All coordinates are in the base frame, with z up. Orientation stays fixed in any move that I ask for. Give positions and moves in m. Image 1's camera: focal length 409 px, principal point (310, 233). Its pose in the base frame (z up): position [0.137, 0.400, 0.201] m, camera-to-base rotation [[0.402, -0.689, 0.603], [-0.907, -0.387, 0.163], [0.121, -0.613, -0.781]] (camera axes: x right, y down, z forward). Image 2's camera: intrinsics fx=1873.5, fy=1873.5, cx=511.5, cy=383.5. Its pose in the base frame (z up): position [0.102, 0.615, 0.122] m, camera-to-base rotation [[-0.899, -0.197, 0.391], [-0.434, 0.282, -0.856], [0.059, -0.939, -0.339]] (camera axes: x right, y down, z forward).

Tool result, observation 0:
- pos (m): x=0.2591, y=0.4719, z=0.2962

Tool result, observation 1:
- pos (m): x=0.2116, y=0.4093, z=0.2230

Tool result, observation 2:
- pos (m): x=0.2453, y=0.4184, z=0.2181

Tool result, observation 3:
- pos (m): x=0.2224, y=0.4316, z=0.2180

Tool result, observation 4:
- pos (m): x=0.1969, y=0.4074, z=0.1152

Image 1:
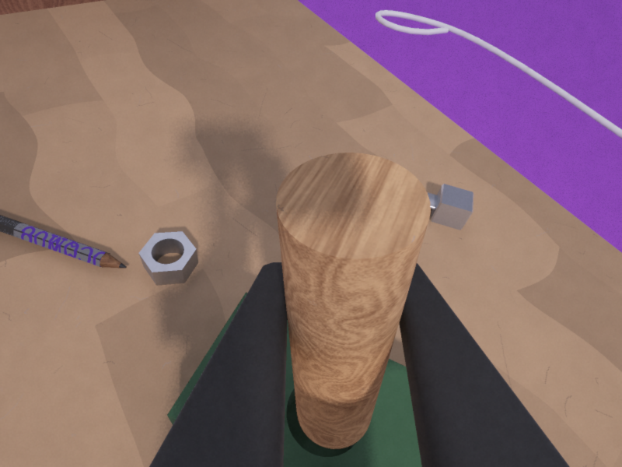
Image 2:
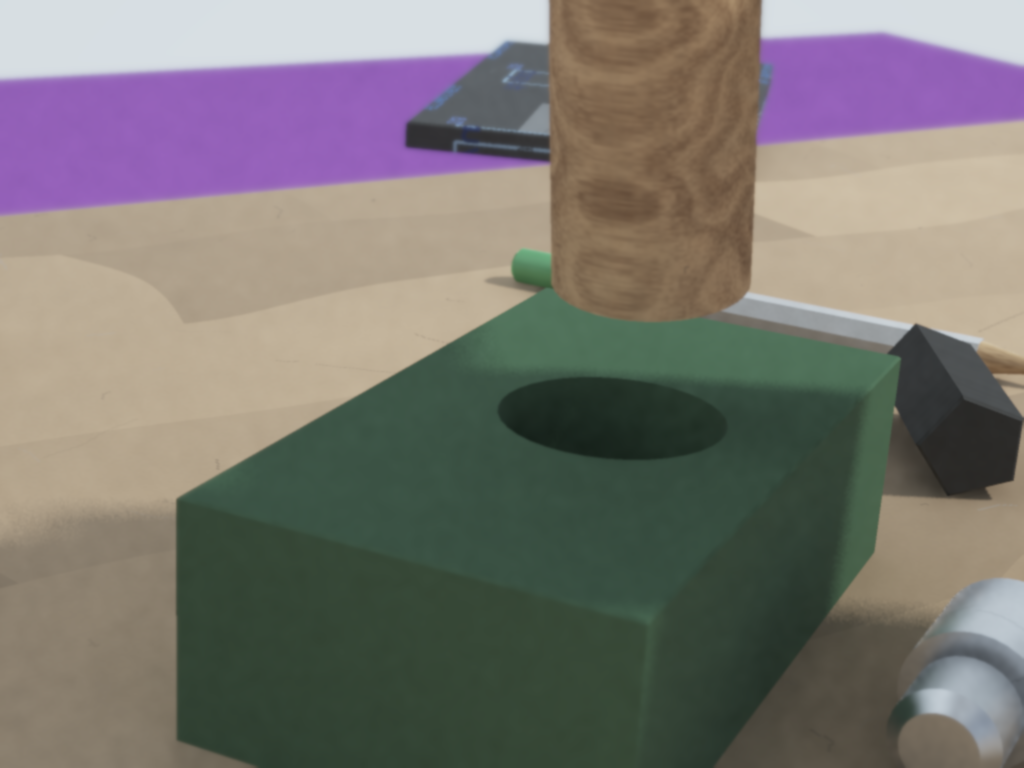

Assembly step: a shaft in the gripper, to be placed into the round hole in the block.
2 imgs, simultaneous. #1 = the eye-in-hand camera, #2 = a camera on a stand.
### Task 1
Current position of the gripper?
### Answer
x=0.1969, y=0.4074, z=0.1152

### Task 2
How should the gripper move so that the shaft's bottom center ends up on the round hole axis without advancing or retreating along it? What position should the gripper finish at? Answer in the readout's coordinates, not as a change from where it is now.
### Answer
x=0.2002, y=0.4087, z=0.1152

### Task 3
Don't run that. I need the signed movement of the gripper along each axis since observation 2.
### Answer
x=-0.0484, y=-0.0110, z=-0.1029

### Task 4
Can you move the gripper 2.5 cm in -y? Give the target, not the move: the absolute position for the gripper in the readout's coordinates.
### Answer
x=0.1969, y=0.3824, z=0.1152
